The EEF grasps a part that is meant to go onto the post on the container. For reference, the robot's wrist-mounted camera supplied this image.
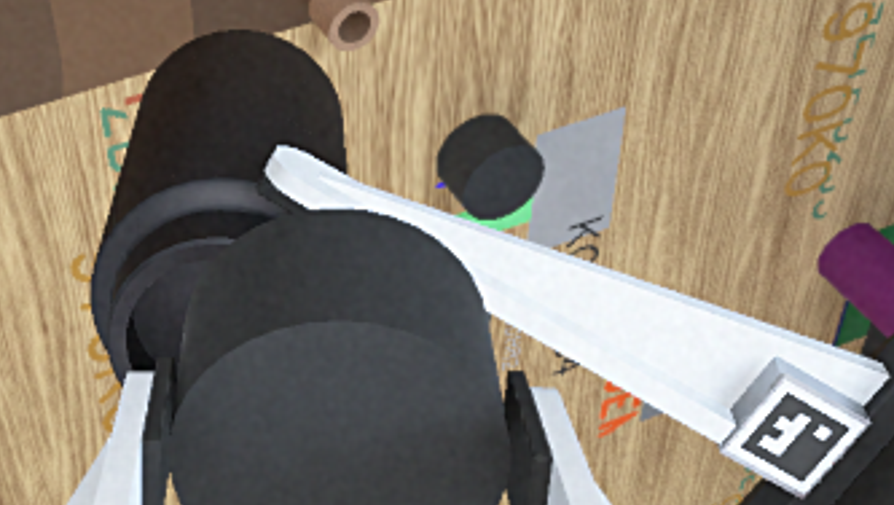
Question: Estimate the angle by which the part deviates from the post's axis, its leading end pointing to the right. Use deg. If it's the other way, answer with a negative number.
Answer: 0.5

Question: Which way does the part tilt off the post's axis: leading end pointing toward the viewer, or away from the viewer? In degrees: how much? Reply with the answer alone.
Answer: toward, 5.6 degrees

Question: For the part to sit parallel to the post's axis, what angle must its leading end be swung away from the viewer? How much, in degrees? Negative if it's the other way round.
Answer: 5.6

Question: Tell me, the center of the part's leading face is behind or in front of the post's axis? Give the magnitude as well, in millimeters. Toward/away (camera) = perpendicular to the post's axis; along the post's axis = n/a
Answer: in front, 15.3 mm

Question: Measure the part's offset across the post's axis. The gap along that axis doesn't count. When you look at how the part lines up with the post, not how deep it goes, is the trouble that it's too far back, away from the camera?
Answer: No

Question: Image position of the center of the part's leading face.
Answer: (335, 338)

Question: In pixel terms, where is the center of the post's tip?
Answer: (219, 344)

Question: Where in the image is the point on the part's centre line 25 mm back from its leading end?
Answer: (337, 452)

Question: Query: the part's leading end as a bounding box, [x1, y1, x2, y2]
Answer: [185, 207, 487, 456]

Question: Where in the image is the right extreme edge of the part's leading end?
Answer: (487, 343)

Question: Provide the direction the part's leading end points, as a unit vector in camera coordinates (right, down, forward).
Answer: [0.06, -0.52, 0.85]

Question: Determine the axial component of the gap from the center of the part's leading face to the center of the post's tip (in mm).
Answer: 24.9 mm

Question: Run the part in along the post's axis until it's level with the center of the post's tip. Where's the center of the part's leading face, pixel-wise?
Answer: (331, 260)
